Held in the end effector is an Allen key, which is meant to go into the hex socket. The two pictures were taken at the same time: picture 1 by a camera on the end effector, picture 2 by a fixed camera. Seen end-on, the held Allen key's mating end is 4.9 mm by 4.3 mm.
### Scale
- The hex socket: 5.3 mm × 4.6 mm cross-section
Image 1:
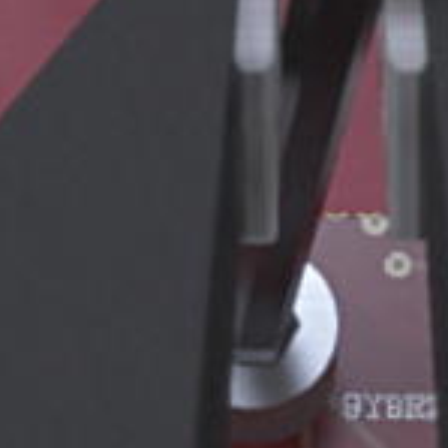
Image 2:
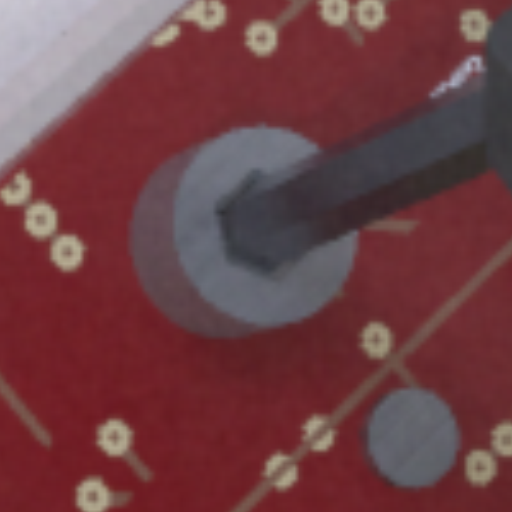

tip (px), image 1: x=254, y=320
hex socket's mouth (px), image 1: x=253, y=324
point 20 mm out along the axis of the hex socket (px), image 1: x=243, y=196
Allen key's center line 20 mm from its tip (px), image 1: x=286, y=193
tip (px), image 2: x=268, y=222
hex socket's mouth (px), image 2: x=266, y=225
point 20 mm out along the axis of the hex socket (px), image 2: x=407, y=175
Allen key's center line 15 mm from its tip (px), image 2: x=396, y=163
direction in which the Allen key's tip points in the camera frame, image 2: [-0.48, 0.32, 0.82]
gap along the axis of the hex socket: 0.4 mm
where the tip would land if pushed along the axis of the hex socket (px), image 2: x=265, y=223
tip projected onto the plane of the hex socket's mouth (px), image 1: x=254, y=322
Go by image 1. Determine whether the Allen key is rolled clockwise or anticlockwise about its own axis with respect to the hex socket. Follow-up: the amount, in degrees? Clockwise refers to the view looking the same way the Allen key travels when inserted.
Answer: 1° anticlockwise
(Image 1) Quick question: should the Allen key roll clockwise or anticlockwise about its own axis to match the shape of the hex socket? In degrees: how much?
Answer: 1° clockwise
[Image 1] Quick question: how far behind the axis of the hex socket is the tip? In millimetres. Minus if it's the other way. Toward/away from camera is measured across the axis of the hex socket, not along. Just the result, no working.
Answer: 0.1
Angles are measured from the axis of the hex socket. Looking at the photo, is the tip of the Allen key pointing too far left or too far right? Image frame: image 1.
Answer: It's pointing too far left.
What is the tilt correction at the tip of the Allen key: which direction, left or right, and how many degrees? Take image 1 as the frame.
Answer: Right, 7°
